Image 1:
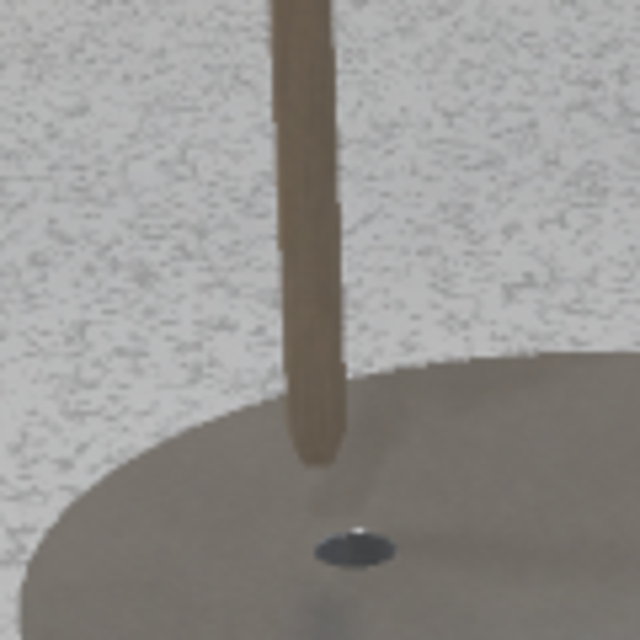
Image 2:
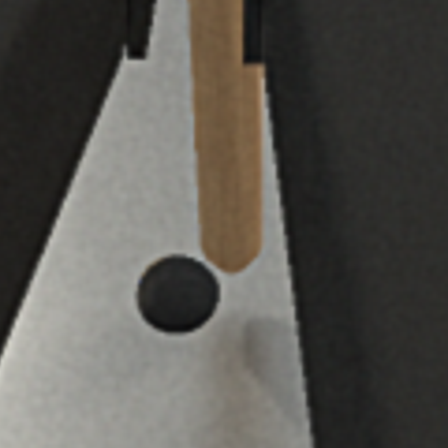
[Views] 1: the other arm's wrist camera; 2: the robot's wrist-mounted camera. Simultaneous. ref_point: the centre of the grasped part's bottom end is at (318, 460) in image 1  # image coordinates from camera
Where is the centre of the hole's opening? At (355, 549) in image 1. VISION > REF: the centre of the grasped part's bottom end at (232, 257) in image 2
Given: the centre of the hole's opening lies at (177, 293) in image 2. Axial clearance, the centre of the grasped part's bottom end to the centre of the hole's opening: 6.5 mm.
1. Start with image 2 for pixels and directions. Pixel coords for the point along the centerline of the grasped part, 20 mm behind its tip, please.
(228, 127)
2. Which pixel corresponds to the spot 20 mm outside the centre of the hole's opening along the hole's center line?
(169, 171)
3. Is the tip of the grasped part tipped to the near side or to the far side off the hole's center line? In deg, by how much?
0°
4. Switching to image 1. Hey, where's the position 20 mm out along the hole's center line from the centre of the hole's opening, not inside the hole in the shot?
(348, 322)
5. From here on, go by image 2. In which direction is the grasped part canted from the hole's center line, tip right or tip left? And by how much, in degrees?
0°
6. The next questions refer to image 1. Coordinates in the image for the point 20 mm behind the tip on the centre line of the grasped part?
(309, 231)
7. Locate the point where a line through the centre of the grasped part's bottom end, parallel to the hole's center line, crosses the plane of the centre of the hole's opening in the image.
(320, 532)
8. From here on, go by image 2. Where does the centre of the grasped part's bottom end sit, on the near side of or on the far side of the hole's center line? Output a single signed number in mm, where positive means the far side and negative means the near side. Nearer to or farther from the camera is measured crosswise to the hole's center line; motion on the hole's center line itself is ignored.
-0.5
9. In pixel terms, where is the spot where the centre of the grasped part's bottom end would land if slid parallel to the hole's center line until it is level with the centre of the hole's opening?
(233, 295)
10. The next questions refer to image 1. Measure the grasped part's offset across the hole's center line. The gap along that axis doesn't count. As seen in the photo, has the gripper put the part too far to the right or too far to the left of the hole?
It has put it too far to the left.
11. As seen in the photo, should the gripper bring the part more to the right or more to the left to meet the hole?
It should bring it more to the right.
